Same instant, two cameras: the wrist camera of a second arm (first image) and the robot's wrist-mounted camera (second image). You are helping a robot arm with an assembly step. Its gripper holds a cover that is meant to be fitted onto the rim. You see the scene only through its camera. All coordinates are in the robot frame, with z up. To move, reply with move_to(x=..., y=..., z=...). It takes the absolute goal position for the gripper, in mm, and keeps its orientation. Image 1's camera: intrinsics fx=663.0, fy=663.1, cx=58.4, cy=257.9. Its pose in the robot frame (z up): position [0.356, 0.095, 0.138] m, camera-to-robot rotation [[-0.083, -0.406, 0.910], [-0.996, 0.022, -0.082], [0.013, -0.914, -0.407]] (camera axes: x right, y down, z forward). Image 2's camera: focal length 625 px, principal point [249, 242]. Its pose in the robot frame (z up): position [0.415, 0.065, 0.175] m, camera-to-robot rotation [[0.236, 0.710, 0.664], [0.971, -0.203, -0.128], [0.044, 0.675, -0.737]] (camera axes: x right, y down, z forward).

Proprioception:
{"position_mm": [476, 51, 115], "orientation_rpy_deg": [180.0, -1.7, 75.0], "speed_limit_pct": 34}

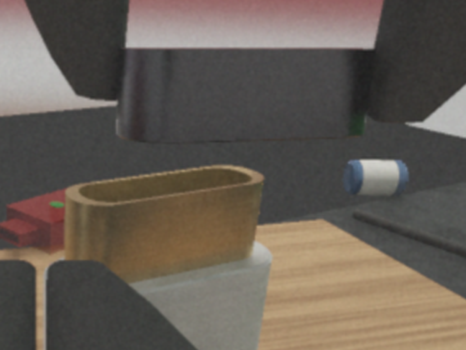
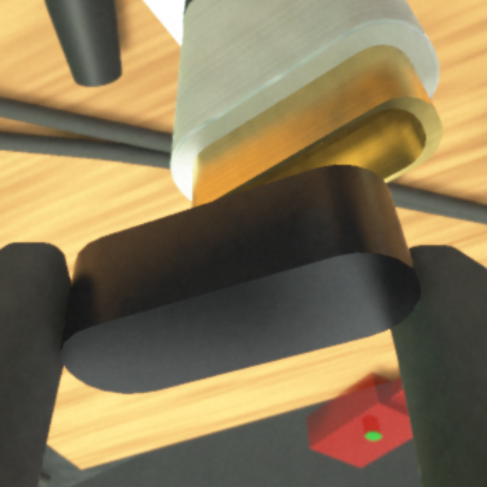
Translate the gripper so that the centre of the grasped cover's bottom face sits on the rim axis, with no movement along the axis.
move_to(x=477, y=64, z=115)
